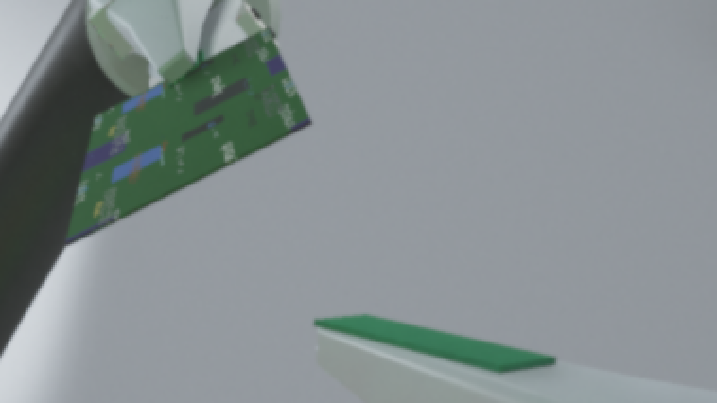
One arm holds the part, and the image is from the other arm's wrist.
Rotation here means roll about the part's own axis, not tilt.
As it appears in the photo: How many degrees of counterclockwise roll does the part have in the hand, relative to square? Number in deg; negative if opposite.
-12
